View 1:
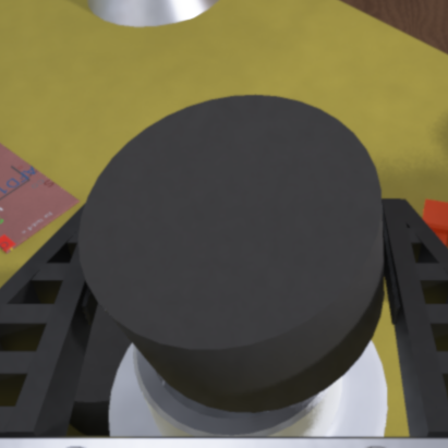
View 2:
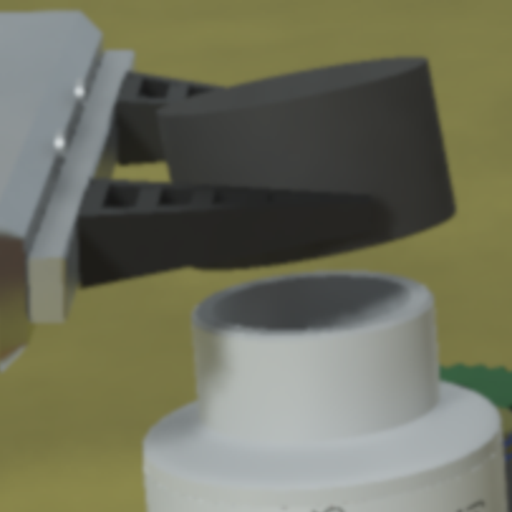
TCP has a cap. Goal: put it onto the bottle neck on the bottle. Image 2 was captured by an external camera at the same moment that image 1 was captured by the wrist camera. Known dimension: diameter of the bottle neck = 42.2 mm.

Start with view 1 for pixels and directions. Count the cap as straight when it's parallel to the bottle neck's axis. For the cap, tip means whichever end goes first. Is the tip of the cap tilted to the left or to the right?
The tip is tilted to the right.

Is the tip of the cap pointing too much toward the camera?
No

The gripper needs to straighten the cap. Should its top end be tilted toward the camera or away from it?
away

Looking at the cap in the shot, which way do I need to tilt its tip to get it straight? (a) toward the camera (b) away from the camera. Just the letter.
a

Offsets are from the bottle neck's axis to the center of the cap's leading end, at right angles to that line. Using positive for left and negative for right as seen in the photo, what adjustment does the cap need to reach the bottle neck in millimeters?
+5.1 mm

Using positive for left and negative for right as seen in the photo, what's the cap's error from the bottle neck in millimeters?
-5.1 mm

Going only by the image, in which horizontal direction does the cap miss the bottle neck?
Rightward

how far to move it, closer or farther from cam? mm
closer, 1.9 mm

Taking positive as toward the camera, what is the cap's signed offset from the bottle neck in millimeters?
-1.9 mm
